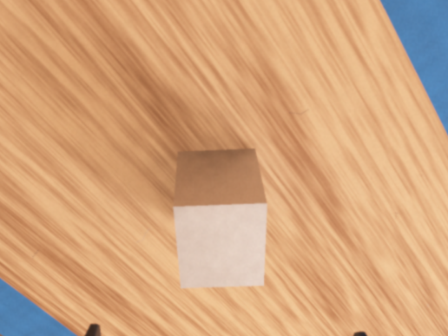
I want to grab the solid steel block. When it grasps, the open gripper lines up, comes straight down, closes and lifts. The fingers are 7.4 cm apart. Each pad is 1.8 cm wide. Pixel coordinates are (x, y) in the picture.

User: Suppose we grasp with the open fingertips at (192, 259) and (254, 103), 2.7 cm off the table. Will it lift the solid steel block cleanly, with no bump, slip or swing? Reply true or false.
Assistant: false
